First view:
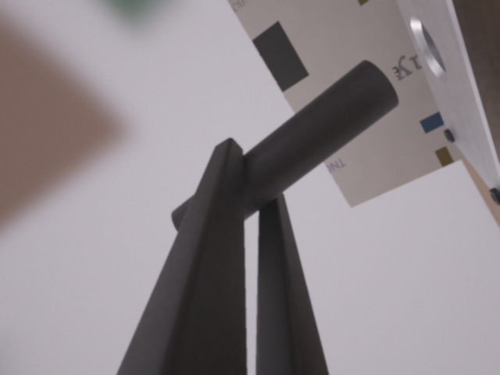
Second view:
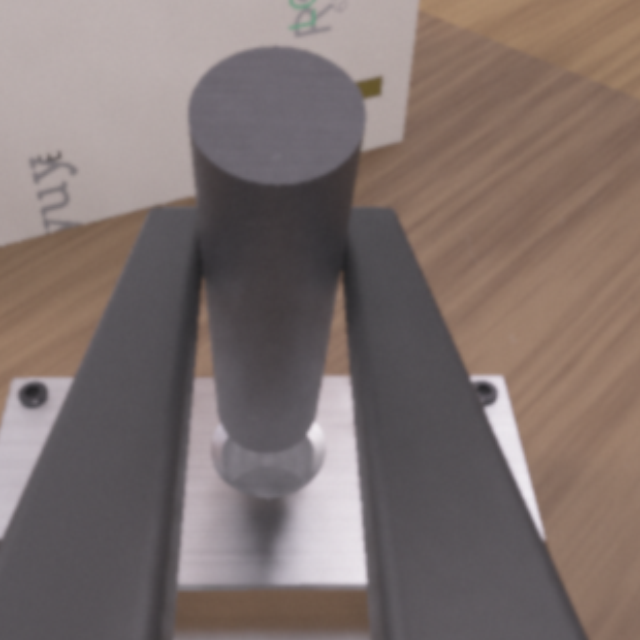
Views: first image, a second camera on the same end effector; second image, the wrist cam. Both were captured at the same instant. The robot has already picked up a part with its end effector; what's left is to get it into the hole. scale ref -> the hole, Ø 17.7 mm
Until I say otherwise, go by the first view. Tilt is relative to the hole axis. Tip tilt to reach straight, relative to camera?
15° toward the camera.

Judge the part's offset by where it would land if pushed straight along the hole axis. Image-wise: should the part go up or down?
Up

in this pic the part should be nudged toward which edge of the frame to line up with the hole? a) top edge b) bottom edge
a

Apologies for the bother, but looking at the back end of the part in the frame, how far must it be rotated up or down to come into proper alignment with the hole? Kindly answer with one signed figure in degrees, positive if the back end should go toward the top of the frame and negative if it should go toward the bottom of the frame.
+8°

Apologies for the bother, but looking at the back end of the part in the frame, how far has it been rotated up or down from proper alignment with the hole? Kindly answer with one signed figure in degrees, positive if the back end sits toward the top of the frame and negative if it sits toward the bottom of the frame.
-8°
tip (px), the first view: (379, 84)
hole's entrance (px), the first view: (428, 50)
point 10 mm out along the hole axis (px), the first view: (394, 70)
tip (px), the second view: (267, 404)
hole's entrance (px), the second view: (268, 448)
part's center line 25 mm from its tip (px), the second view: (269, 341)
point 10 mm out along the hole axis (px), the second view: (268, 414)
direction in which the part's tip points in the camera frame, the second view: [-0.02, 0.51, 0.86]
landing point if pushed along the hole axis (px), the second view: (267, 458)
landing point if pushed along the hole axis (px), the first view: (431, 53)

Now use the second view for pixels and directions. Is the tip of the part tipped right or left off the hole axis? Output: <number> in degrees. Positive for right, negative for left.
-1
